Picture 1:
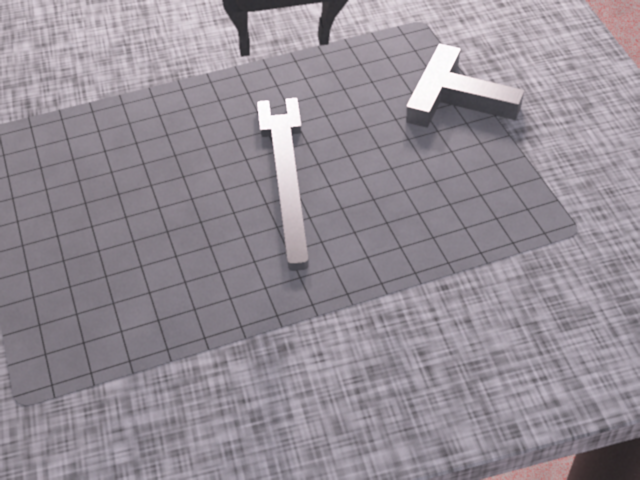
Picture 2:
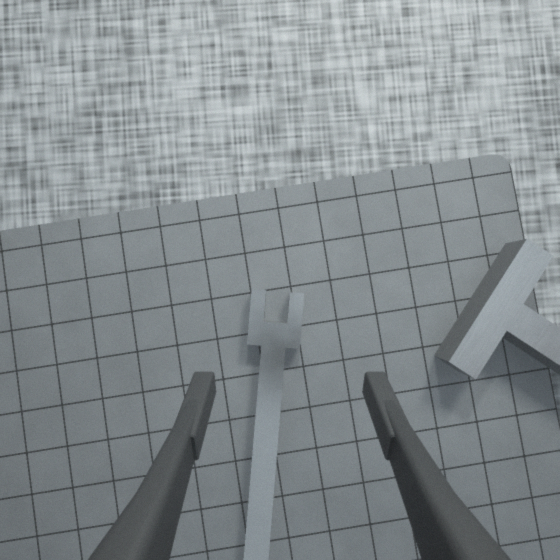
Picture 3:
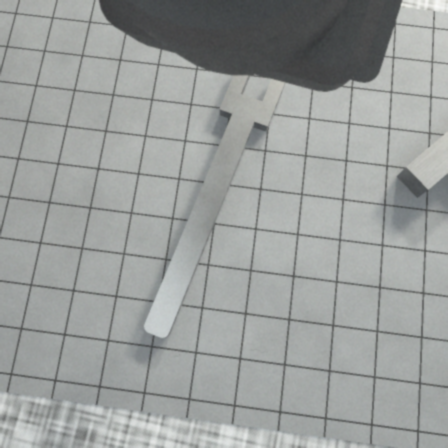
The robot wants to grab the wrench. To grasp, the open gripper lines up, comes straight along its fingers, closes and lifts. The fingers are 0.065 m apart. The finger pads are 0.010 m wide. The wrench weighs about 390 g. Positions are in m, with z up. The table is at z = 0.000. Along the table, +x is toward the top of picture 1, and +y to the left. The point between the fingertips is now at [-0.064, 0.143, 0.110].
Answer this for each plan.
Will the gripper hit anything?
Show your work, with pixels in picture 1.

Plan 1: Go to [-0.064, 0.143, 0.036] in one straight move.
Path of the gripper's tip: [283, 45] to [287, 106]
Height above the table: 0.110 m to 0.036 m
Nothing is in the way.
Answer: No.
